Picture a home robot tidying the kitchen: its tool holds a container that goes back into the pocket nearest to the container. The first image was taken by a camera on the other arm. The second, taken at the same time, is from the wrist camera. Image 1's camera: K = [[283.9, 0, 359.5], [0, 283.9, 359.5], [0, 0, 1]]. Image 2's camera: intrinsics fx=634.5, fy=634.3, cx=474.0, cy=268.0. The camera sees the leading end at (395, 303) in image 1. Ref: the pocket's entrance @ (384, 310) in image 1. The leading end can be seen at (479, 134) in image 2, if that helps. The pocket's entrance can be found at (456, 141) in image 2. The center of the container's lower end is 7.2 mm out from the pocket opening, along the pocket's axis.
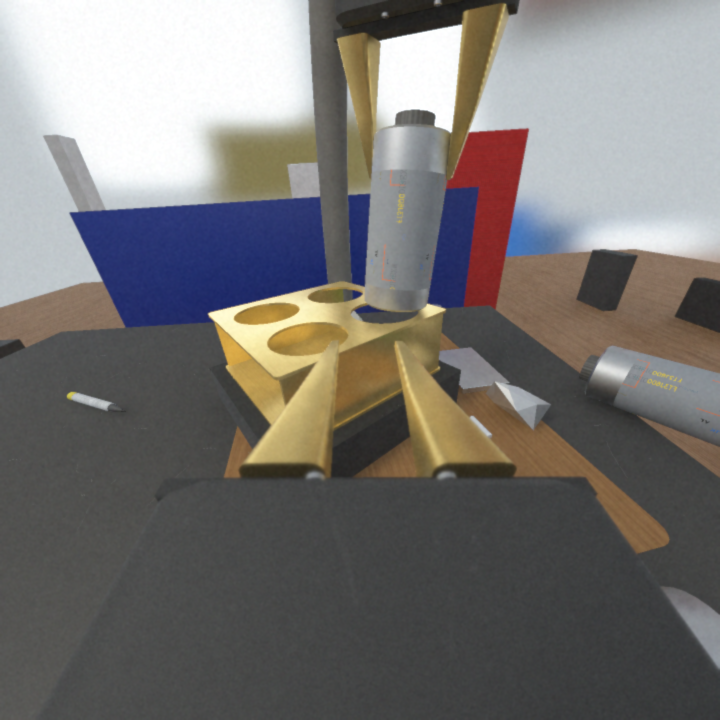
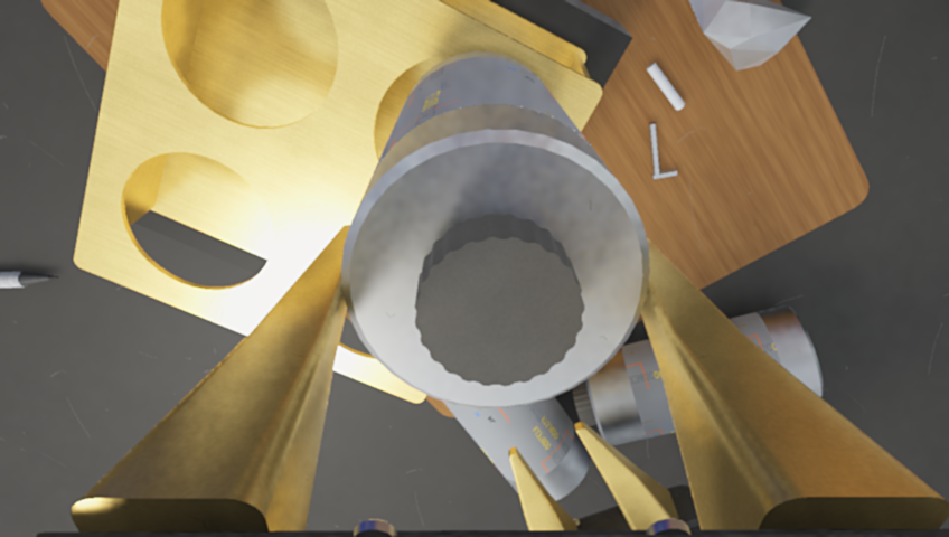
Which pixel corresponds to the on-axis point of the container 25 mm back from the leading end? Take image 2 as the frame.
(481, 149)

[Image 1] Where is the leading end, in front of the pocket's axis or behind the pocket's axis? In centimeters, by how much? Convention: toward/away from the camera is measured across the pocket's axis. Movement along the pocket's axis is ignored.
behind, 0.19 cm

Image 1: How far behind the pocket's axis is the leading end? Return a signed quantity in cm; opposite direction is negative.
0.19

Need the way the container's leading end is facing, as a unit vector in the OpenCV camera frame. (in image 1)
[-0.05, 0.89, 0.45]

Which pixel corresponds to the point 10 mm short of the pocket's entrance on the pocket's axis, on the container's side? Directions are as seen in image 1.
(384, 301)

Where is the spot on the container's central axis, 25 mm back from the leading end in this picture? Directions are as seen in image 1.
(397, 278)

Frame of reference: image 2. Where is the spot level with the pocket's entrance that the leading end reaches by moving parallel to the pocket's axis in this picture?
(480, 128)

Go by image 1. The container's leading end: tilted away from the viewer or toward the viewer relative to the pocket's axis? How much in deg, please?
toward, 3°

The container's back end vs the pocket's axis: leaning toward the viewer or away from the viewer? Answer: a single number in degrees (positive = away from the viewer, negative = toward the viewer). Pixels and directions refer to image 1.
3

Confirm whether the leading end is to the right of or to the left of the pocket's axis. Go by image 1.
right

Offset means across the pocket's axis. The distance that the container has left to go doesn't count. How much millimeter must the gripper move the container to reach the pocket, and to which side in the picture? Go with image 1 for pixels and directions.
11.2 mm to the left

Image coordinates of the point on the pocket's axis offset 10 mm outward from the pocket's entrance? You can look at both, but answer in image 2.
(454, 149)

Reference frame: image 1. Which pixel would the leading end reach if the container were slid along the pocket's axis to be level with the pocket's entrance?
(395, 310)

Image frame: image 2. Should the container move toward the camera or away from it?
away

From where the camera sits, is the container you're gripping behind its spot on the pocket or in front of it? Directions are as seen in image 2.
In front
